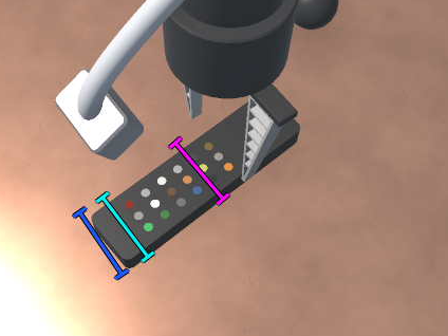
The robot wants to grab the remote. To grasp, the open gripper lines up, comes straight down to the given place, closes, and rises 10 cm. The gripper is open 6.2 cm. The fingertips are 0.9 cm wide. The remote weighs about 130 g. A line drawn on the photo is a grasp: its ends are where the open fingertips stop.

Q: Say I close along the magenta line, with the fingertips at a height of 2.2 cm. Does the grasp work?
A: No
